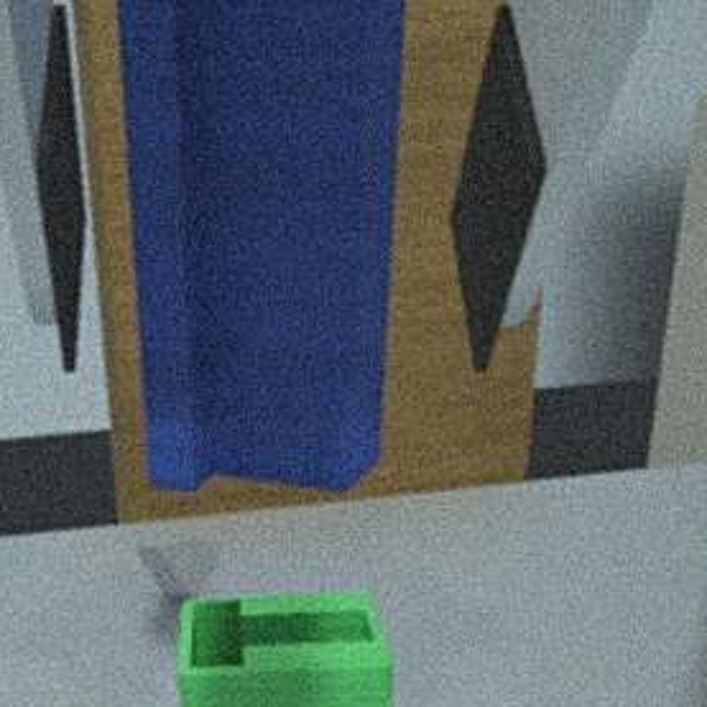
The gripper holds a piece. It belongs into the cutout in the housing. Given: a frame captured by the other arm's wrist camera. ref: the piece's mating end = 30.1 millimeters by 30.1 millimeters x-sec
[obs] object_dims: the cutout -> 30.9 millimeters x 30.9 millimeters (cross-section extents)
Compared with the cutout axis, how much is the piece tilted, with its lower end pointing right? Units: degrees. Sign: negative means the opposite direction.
-1
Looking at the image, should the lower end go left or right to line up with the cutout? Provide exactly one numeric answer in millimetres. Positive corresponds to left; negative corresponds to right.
-0.1
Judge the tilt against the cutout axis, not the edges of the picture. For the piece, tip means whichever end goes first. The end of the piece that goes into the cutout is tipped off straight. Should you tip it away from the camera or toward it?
toward
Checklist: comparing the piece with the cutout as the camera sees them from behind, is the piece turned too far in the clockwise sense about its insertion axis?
Yes
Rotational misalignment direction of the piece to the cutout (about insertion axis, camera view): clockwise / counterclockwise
clockwise
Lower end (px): (276, 469)
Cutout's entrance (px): (280, 628)
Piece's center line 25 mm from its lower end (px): (276, 305)
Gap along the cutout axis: 27.8 mm
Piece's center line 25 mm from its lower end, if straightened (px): (272, 301)
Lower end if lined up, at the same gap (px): (276, 467)
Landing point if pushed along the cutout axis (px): (279, 630)
